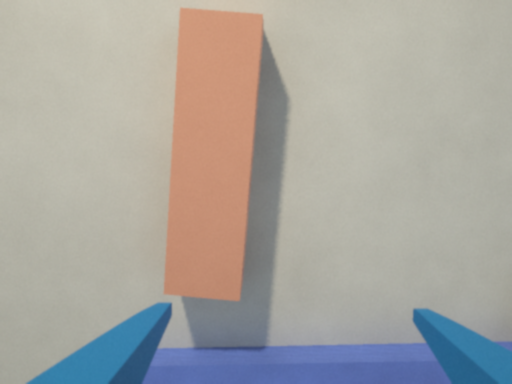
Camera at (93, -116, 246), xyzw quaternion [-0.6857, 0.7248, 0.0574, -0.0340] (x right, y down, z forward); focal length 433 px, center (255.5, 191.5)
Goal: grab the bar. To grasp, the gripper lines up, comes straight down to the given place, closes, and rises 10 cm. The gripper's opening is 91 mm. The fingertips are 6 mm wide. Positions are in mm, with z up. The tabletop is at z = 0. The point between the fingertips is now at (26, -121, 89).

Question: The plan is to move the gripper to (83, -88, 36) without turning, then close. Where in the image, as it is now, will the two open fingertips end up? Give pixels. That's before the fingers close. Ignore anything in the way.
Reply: (120, 157) and (306, 160)

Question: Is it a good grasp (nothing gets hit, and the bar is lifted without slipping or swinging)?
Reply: No
